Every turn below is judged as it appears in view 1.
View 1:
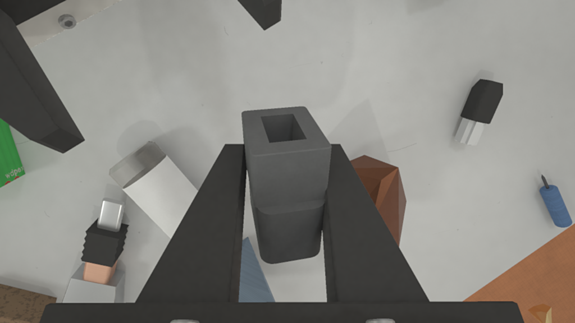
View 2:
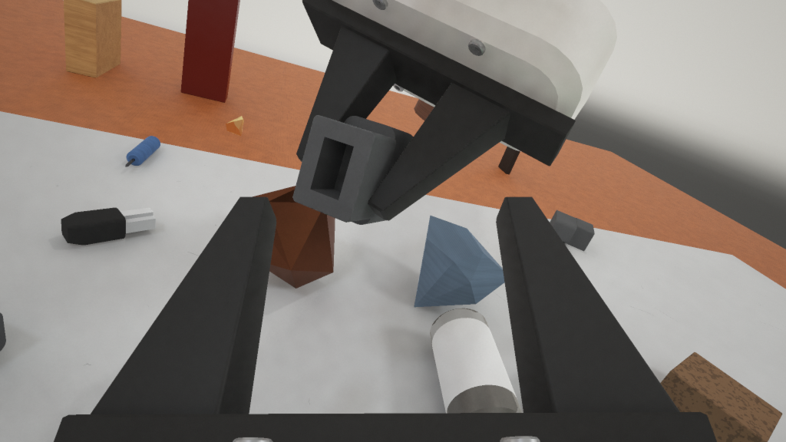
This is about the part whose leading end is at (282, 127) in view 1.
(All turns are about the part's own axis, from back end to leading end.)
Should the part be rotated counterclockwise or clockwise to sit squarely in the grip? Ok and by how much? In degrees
Clockwise, 12°
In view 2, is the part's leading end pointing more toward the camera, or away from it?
Toward
